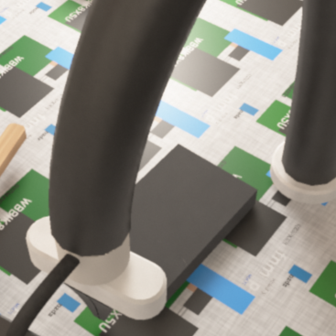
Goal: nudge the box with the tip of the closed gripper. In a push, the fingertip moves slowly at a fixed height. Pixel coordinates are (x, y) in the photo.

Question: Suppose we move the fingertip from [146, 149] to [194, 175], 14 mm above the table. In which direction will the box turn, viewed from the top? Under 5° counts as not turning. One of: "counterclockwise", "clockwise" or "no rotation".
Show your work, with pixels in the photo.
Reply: In the photo, it goes mostly right.
The center of mass is at [168, 221].
The push's line passes above the center of mass.
Pushing right, above the center of mass, turns it clockwise.
Answer: clockwise
